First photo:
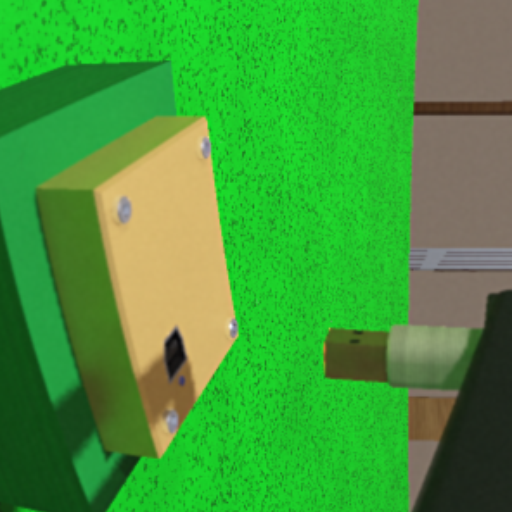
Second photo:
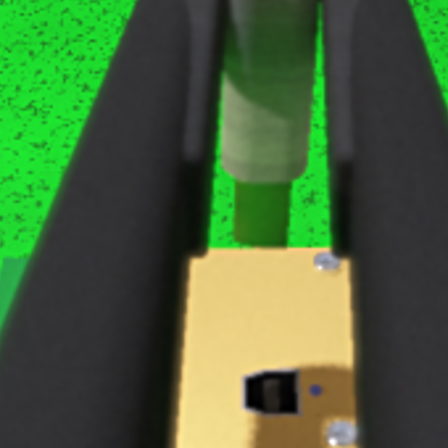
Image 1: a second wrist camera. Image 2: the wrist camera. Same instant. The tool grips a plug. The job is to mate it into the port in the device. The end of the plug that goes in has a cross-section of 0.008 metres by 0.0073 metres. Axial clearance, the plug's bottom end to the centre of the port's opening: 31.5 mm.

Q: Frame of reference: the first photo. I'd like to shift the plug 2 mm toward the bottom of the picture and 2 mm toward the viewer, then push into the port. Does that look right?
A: Not yet. Tilt the plug's tail end 4 deg toward the viewer, pivoting on its tip. Then make that move, and push it straight in.
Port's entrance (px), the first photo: (174,352)
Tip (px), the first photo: (327,351)
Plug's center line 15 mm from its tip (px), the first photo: (405,356)
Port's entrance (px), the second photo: (271,392)
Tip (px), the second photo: (260,230)
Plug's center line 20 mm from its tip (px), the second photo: (267,109)
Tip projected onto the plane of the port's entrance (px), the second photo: (263,379)
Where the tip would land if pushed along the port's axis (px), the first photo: (178,341)
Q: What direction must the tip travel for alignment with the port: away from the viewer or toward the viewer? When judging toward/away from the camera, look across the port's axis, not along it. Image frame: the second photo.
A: Toward
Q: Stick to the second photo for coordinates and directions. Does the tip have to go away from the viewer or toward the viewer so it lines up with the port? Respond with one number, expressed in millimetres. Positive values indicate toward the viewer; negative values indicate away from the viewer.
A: 3
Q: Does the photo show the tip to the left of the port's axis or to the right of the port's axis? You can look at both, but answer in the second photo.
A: Left
